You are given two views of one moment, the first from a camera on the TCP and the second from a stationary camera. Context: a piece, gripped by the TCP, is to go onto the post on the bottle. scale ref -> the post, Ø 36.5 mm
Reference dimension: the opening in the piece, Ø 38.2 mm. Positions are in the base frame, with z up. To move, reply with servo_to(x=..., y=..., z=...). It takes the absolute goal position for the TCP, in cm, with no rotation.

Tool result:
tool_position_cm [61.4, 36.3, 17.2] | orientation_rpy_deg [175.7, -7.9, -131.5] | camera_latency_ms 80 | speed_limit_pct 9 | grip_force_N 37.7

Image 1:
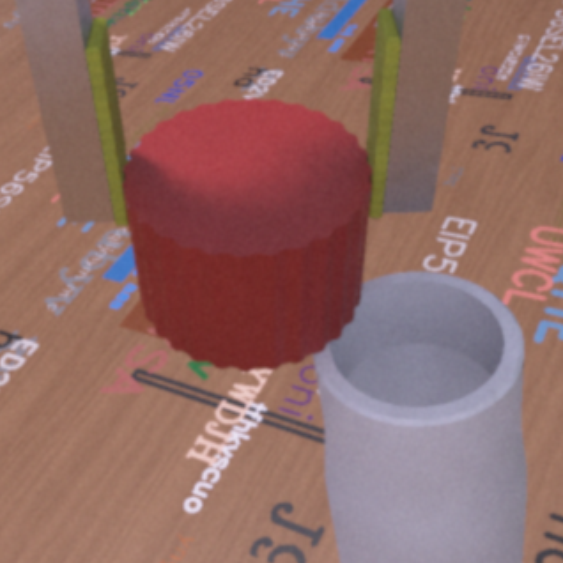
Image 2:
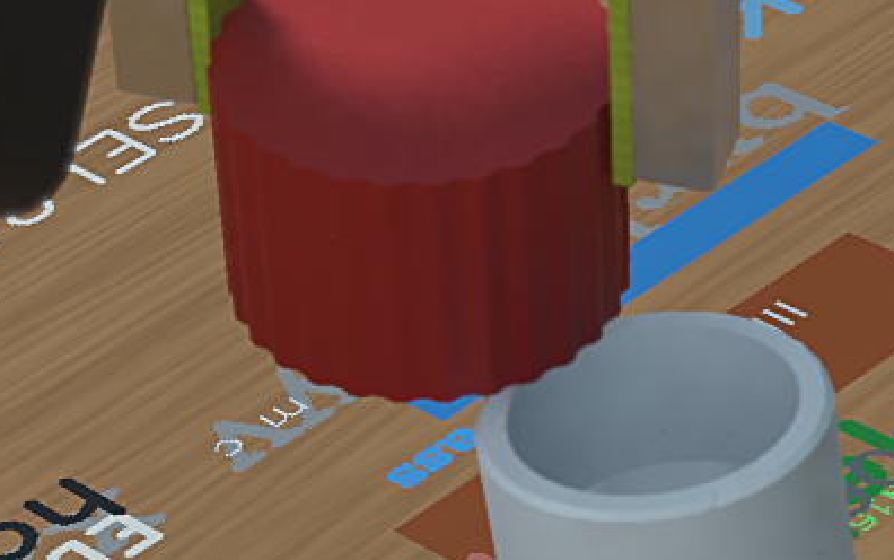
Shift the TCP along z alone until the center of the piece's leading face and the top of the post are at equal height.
servo_to(x=61.4, y=36.3, z=16.8)

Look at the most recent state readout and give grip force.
37.7 N
